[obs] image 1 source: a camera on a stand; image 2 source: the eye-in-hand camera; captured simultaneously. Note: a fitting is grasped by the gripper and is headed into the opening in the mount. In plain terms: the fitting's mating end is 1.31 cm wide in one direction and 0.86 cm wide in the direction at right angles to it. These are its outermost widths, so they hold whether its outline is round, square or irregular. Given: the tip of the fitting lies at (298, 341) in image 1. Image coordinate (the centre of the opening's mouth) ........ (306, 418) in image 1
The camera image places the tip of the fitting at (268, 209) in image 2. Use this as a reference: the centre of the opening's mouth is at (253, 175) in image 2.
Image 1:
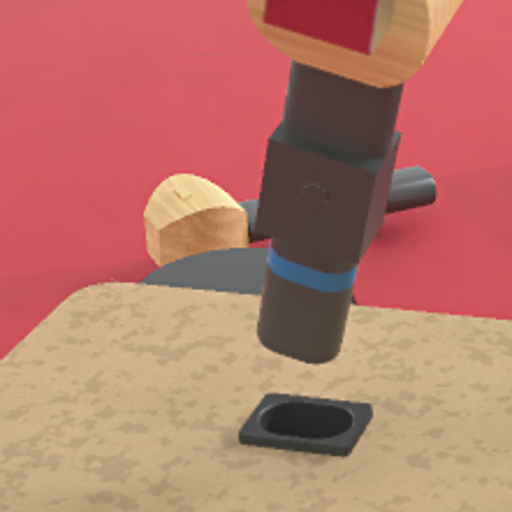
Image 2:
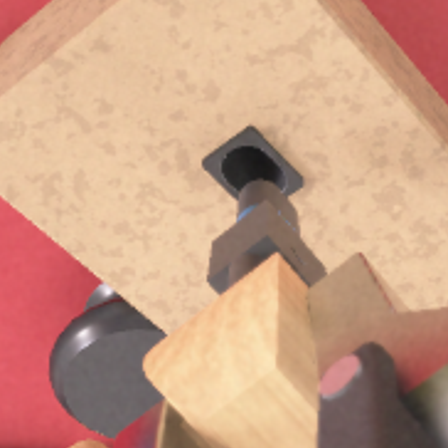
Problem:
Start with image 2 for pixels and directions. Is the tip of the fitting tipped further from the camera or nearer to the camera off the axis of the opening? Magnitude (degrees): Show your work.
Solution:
Tip at (268, 209)
50 mm back along its center line: (270, 336)
If it were straight, that would be at (290, 421)
The difference has a component of 74.7 px nearer to the camera
At about 5.17 px/mm, that's 74.7 / 5.17 = 14.4 mm
Its rear end leans asin(14.4 / 50) = 17° that way, so its tip points further from the camera
Answer: 17° further
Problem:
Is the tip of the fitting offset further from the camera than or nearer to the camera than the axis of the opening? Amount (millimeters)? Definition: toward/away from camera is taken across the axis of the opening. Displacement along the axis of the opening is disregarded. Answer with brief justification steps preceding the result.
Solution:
Image 2: tip at (268, 209), opening at (253, 175)
Image 1: tip at (298, 341), opening at (306, 418)
Let g be the gap along the axis, d the offset away from image 2's camera, and s the offset to the right in image 2
s ≈ 2.2 mm
In image 2 it looks 6.6 mm out along the axis: 0.57 g + 0.82 d - 0.01 s = 6.6
In image 1 it looks 11.6 mm out along the axis: 0.86 g + 0.42 d - 0.28 s = 11.6
Solving: g = 15.5 mm, d = -2.7 mm
Answer: 2.7 mm nearer
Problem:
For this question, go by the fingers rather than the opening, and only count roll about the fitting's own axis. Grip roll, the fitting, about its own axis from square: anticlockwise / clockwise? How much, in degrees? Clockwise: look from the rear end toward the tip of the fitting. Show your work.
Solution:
Across its tip, its midline runs from (251, 222) to (285, 196)
Square in the fingers, that would run from (251, 222) to (285, 196)
So it's rolled about 0°
Answer: 0°
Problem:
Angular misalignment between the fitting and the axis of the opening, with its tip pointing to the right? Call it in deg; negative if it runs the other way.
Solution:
2
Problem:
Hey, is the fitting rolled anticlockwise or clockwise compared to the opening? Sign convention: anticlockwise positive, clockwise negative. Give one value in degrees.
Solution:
0
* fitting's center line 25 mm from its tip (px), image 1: (322, 208)
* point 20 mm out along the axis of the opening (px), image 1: (298, 304)
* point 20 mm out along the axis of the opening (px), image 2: (259, 236)
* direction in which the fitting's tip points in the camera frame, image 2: [0.00, -0.22, 0.97]
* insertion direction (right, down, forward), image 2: [-0.06, -0.49, 0.87]
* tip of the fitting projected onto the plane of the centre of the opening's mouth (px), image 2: (263, 163)
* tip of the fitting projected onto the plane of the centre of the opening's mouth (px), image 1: (304, 430)
